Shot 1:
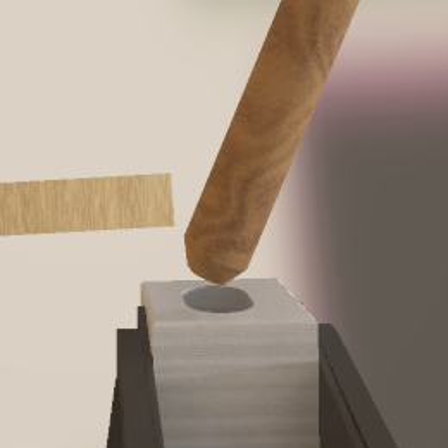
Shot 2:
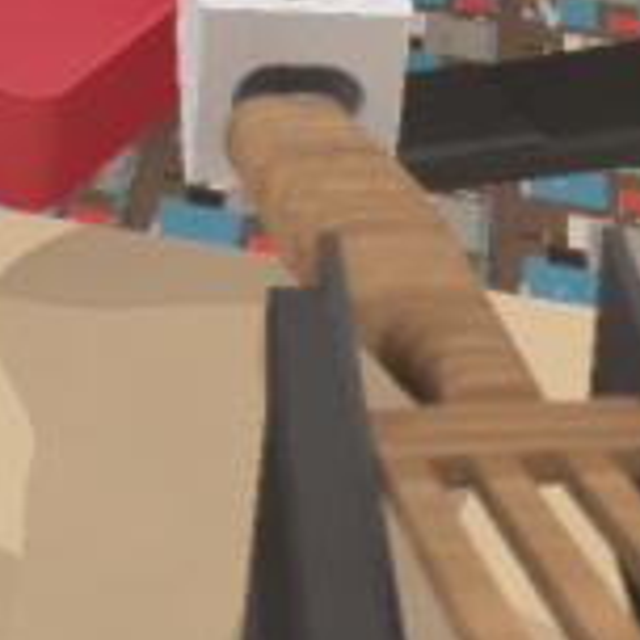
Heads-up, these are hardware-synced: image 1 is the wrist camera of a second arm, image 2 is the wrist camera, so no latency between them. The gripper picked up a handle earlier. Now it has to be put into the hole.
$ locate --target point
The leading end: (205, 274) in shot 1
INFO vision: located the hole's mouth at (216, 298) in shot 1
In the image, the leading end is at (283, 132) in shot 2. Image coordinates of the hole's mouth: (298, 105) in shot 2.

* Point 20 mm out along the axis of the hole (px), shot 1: (214, 179)
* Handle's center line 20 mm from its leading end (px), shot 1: (250, 165)
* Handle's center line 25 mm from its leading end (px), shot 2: (311, 169)
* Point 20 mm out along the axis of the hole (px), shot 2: (313, 201)
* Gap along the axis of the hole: 4 mm
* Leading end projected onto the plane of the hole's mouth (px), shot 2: (281, 115)
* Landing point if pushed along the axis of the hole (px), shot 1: (205, 295)

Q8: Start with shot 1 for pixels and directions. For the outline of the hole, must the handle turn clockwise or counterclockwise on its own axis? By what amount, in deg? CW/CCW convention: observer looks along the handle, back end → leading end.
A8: Clockwise, 4°

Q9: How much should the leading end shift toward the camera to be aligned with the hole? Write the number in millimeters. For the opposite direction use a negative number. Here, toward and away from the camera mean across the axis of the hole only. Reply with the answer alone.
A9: 2

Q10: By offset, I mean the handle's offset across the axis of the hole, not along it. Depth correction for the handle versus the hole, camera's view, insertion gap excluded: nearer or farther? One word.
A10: nearer

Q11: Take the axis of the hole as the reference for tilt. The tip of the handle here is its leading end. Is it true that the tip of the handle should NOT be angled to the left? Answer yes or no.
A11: yes

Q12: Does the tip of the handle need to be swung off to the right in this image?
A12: Yes.

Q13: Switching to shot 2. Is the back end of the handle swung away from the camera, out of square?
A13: No
